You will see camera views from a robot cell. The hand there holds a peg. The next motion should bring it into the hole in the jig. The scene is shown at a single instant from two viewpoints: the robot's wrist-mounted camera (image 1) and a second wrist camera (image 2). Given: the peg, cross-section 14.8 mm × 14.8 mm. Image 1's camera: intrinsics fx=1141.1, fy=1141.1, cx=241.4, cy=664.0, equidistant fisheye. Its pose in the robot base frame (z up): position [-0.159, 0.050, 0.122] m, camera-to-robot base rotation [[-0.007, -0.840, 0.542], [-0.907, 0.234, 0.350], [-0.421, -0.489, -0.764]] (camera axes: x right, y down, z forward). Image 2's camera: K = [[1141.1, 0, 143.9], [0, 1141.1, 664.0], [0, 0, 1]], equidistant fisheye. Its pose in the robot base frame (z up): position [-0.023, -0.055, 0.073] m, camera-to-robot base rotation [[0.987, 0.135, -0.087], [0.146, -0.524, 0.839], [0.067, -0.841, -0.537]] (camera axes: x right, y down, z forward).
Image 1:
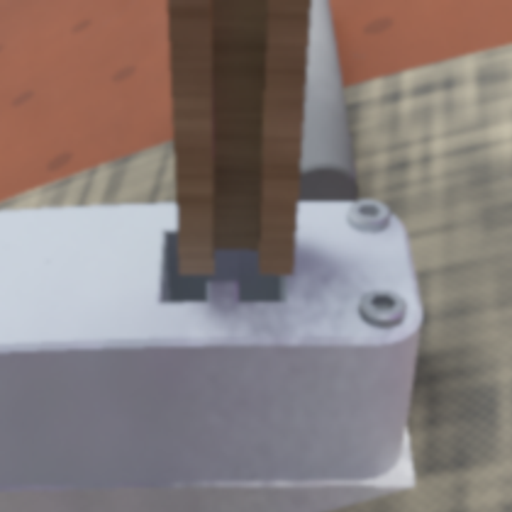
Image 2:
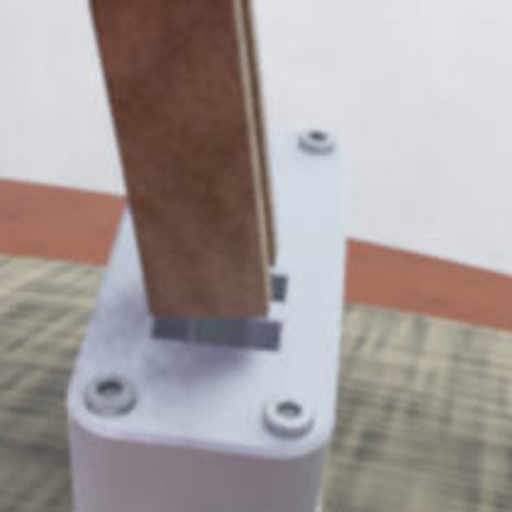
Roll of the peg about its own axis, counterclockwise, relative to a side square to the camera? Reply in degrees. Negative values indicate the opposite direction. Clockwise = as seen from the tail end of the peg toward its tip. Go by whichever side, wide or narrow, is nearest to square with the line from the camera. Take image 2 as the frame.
-12
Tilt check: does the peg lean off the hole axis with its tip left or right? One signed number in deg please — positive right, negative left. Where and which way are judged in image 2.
+9
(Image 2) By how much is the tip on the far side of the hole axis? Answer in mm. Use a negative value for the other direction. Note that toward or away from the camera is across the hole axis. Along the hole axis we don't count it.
-2
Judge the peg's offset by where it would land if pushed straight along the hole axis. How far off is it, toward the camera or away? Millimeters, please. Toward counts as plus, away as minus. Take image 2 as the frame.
+2 mm
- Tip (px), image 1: [236, 239]
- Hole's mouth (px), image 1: [222, 263]
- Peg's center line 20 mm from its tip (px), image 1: [237, 125]
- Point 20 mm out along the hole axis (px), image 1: [220, 139]
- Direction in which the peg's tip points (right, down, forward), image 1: [-0.01, 0.41, 0.91]
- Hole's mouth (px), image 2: [220, 303]
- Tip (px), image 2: [216, 285]
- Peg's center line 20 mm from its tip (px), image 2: [198, 153]
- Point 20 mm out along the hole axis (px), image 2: [228, 176]
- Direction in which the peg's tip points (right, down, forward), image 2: [0.15, 0.55, 0.82]
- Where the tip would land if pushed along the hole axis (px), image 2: [215, 312]
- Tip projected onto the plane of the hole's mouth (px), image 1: [237, 265]
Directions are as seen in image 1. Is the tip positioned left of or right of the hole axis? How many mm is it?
2 mm right
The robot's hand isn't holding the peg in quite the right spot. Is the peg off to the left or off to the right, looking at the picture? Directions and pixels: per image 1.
It's off to the right.
